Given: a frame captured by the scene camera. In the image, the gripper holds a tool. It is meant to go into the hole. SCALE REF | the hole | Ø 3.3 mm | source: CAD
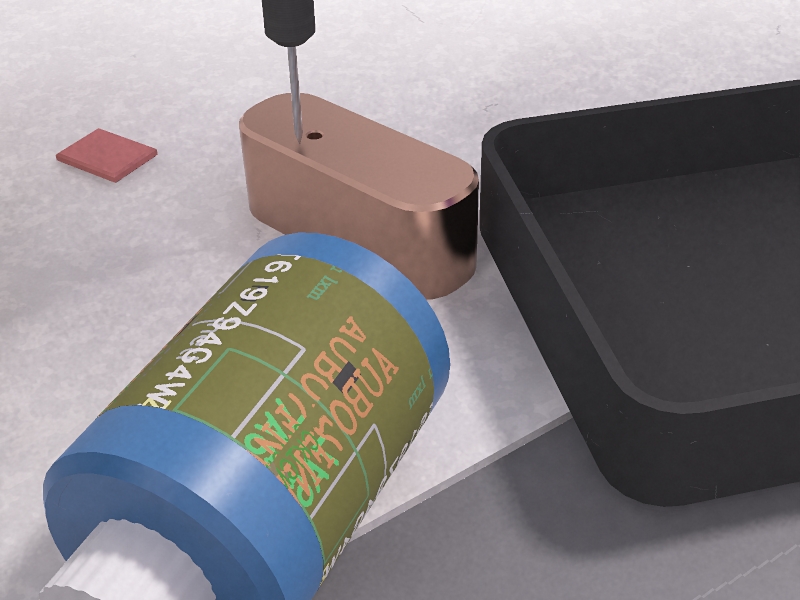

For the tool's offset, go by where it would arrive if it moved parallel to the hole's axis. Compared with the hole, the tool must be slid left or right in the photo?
Right
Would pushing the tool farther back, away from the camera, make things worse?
No
